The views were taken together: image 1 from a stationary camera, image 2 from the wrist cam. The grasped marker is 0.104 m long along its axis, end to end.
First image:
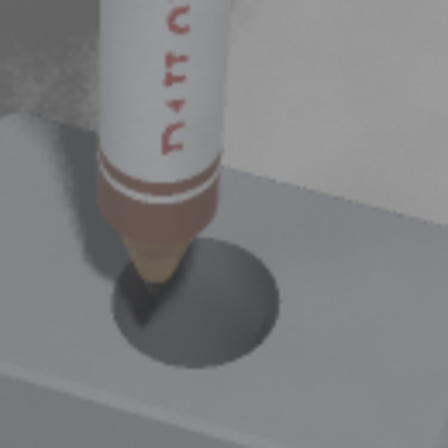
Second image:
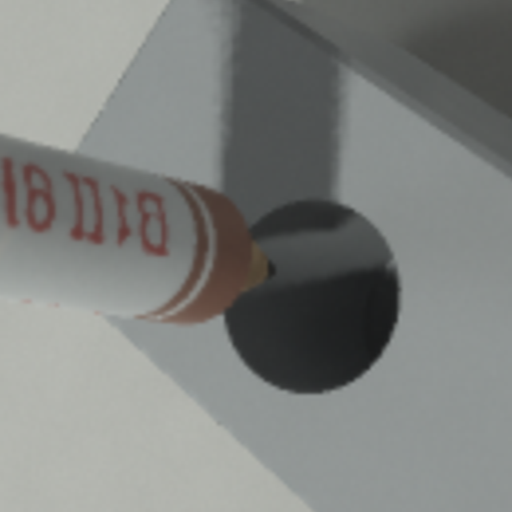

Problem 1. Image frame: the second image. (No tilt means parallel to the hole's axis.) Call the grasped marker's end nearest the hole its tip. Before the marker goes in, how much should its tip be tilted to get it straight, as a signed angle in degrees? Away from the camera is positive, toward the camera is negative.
-3°

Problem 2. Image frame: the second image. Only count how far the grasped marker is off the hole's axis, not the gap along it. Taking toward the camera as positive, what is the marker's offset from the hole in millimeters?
-5.4 mm

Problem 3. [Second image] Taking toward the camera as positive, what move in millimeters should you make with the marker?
5.4 mm

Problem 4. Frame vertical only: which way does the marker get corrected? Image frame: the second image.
Toward the bottom
